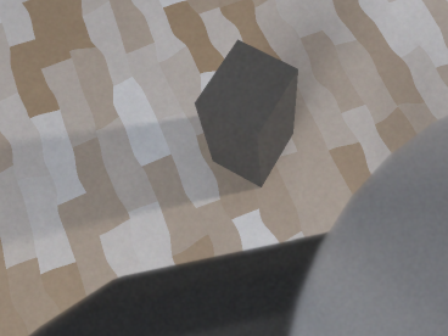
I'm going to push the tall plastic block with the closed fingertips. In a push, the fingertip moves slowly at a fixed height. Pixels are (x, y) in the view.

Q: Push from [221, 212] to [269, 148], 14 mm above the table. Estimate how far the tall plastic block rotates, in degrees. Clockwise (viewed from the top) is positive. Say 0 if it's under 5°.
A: -45
